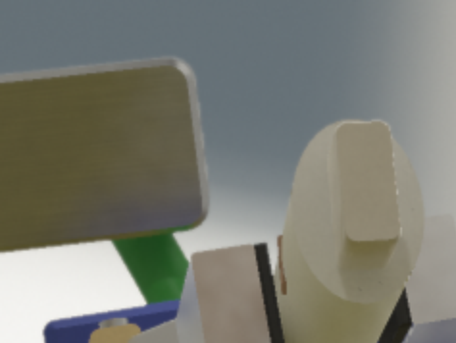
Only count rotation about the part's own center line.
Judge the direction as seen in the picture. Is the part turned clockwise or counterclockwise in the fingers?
clockwise
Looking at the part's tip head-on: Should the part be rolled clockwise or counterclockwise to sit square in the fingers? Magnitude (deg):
5° counterclockwise
